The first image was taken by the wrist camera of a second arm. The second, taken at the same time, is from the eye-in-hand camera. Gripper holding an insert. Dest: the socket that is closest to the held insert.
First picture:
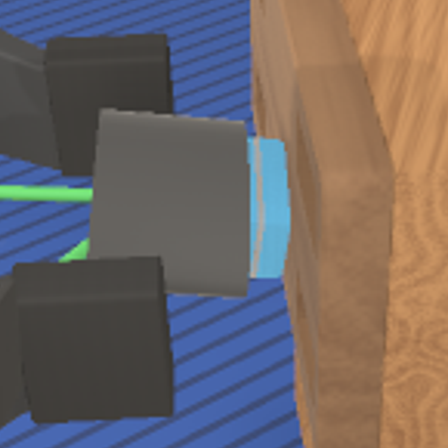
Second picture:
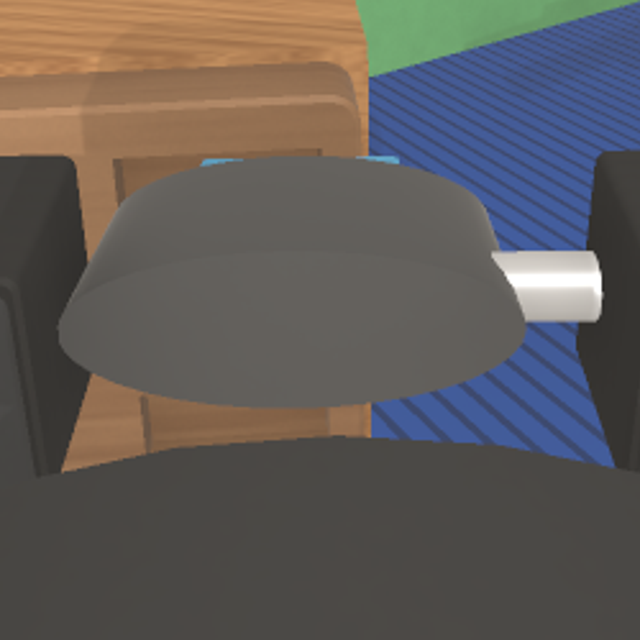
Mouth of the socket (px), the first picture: (306, 183)
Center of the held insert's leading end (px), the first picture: (283, 207)
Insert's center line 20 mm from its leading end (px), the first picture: (170, 199)
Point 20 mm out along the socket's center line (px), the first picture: (198, 191)
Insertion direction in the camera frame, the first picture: [0.99, -0.08, 0.12]
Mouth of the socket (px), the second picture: (220, 202)
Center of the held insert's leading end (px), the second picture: (302, 199)
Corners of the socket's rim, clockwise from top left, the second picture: (112, 158), (321, 147), (324, 243), (123, 254)
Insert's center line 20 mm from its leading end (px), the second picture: (296, 269)
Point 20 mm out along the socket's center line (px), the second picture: (215, 288)
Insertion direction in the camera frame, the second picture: [-0.07, -0.37, 0.93]
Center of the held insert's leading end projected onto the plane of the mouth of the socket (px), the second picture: (300, 178)
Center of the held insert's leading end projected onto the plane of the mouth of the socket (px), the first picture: (314, 205)
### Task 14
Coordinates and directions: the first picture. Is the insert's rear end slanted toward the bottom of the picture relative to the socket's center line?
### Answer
No
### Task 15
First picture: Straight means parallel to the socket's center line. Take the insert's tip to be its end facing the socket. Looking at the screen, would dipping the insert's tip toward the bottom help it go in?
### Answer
No
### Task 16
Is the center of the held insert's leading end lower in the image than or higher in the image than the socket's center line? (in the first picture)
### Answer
Lower
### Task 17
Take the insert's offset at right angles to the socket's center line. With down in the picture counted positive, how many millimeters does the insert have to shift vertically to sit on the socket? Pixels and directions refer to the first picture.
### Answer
-4 mm
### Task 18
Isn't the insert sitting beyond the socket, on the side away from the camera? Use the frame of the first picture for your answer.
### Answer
No
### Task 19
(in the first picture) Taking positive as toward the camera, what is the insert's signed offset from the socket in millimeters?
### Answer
+10 mm
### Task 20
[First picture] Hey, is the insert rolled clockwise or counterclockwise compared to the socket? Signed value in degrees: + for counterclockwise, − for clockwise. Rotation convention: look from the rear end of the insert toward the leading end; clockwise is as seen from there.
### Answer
-1
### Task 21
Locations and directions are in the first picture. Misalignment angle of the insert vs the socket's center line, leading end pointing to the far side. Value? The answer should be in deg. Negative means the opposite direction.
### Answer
1
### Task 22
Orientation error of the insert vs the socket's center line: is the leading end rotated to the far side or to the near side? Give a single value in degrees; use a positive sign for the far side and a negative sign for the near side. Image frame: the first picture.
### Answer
1
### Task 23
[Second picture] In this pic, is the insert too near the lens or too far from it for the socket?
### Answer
Too near
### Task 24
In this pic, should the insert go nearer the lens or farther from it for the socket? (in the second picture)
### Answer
Farther
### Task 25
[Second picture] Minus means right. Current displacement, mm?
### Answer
-11 mm
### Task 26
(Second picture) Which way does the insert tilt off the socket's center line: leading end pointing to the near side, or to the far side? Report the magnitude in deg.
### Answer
7 degrees to the far side
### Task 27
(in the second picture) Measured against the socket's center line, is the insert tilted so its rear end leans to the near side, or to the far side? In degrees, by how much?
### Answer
7 degrees to the near side
